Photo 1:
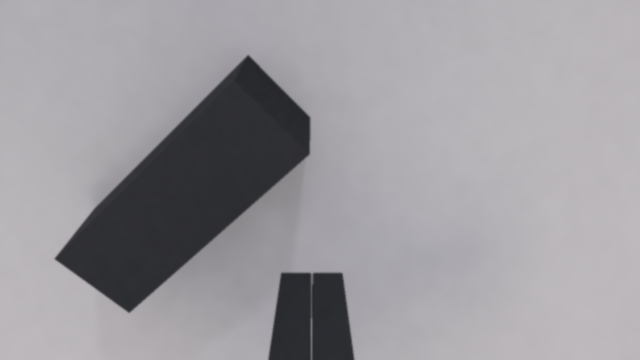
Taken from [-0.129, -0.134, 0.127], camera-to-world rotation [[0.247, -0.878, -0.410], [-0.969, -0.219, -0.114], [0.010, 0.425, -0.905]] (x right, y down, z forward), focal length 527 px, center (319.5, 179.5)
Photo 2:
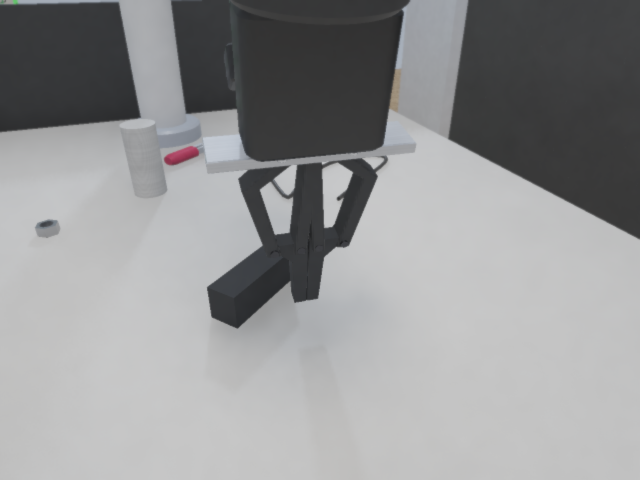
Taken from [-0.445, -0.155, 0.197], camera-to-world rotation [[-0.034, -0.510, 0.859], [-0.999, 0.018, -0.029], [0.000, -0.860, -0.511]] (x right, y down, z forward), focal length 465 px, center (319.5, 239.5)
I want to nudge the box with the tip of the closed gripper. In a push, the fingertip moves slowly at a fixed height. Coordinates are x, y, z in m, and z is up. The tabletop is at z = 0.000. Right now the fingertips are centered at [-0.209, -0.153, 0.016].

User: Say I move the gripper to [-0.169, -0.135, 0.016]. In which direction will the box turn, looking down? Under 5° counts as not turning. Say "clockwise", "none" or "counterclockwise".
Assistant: counterclockwise
